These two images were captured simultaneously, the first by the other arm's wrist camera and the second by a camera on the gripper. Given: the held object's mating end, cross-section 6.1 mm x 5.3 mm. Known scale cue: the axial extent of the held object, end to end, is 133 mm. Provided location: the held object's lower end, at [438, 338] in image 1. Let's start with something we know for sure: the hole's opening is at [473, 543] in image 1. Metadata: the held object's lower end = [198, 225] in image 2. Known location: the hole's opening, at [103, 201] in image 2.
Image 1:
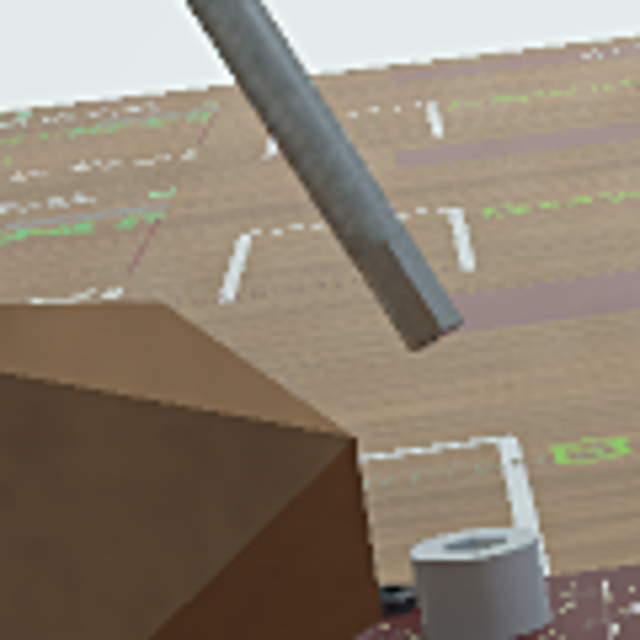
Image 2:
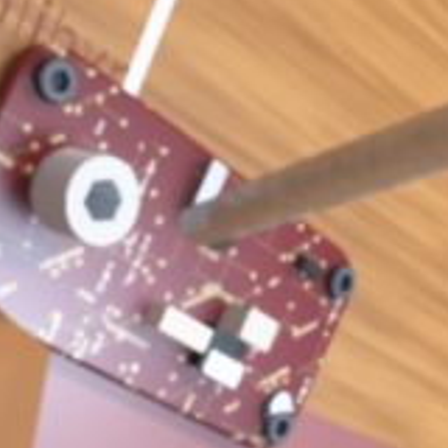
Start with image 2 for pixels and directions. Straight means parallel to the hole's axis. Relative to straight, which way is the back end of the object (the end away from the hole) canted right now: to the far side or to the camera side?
Camera side
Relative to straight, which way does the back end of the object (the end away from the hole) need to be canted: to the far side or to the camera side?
Far side
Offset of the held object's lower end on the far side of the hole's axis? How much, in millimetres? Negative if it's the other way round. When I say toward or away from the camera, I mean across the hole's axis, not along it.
0.2
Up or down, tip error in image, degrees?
Down 13°
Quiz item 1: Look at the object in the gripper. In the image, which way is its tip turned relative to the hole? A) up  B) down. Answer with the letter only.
B
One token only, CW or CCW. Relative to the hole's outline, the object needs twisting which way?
CW
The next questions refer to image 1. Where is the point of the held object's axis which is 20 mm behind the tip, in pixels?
[318, 150]
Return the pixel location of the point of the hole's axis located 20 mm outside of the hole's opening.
[436, 338]
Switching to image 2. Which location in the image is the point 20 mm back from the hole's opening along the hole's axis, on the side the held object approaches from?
[197, 224]
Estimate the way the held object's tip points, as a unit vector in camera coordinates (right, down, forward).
[-0.53, 0.00, 0.85]
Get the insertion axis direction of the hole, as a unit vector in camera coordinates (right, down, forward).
[-0.76, -0.26, 0.60]
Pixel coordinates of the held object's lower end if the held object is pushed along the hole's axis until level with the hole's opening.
[104, 201]
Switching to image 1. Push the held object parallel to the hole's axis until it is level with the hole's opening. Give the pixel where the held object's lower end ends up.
[476, 543]
